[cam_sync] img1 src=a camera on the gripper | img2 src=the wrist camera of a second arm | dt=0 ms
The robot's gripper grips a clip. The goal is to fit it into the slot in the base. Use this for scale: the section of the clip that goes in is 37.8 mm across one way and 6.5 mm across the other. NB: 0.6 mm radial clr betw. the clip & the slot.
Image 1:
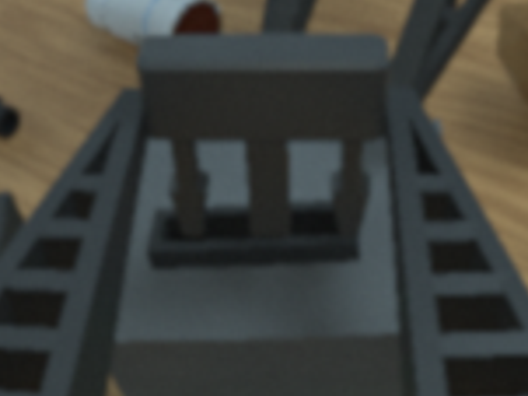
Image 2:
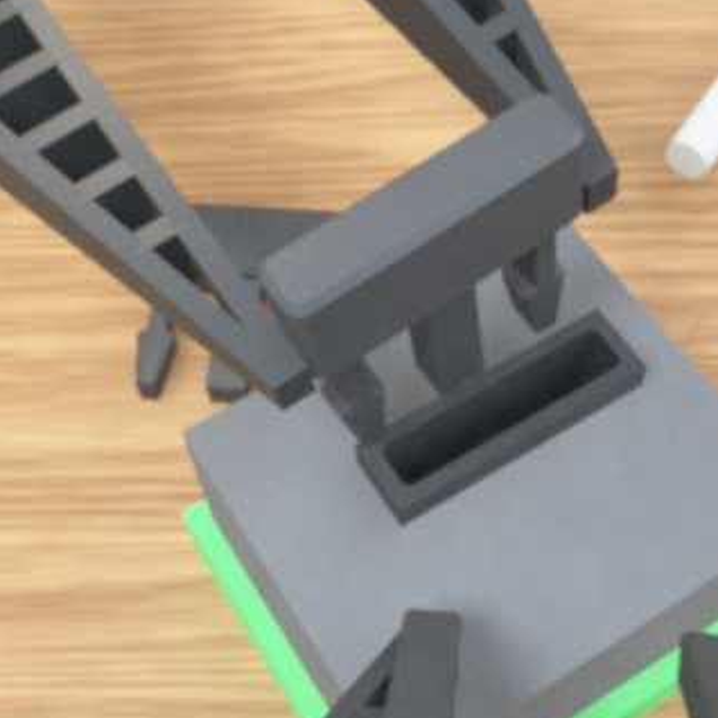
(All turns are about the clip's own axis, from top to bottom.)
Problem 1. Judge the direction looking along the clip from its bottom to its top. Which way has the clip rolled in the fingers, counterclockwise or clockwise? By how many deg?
0°
